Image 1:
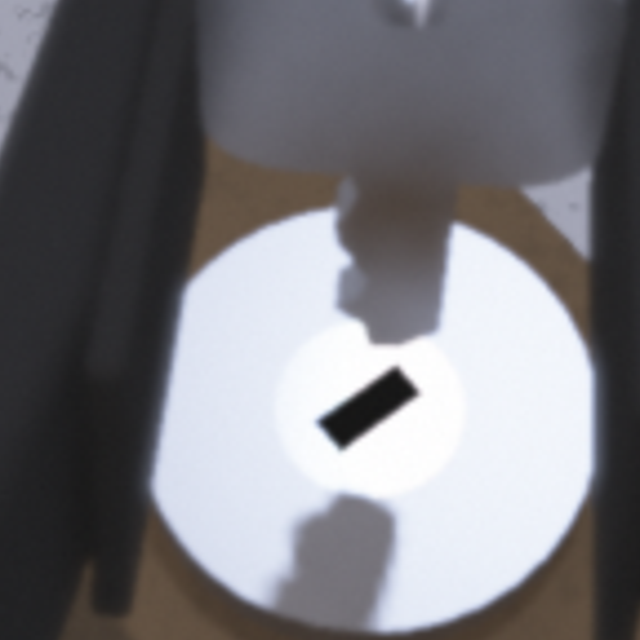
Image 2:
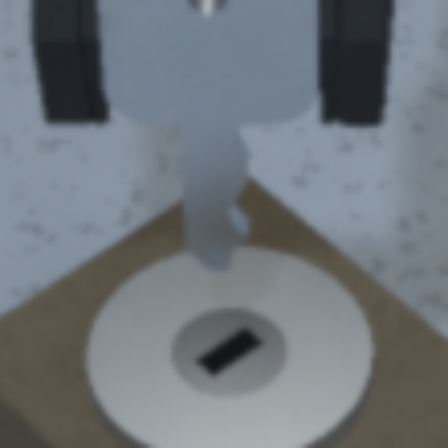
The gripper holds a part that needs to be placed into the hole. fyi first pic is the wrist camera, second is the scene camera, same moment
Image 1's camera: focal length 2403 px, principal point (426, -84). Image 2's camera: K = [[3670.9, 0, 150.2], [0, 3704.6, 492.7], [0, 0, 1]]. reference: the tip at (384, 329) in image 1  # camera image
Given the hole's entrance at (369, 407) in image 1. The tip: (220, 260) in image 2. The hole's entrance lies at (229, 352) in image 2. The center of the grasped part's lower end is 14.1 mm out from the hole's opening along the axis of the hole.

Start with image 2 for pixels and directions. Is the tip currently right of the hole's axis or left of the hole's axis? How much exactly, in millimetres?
1 mm left

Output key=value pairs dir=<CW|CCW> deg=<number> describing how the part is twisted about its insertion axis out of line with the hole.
dir=CW deg=42.4

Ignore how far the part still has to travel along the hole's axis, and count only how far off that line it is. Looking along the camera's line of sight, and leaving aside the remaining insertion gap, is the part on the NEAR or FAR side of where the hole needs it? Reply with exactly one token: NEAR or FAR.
FAR

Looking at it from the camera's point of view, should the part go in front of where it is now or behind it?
front

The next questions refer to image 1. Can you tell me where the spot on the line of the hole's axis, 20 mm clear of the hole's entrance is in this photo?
(379, 274)

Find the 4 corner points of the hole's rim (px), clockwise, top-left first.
(311, 421), (396, 360), (426, 394), (340, 456)

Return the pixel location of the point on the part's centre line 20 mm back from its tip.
(397, 175)

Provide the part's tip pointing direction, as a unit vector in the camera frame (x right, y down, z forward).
[-0.05, 0.59, 0.81]

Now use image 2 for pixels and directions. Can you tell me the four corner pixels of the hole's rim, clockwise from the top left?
(193, 361), (245, 326), (264, 343), (213, 377)

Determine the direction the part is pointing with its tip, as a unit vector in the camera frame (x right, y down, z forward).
[0.04, 0.63, 0.78]

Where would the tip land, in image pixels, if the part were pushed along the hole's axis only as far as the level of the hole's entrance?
(224, 346)

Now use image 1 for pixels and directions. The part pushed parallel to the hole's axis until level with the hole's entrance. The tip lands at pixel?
(377, 419)

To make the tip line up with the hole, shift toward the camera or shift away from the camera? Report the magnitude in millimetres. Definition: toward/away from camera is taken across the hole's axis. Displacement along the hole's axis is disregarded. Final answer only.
1 mm away

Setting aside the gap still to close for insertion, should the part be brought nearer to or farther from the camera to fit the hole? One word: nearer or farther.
farther
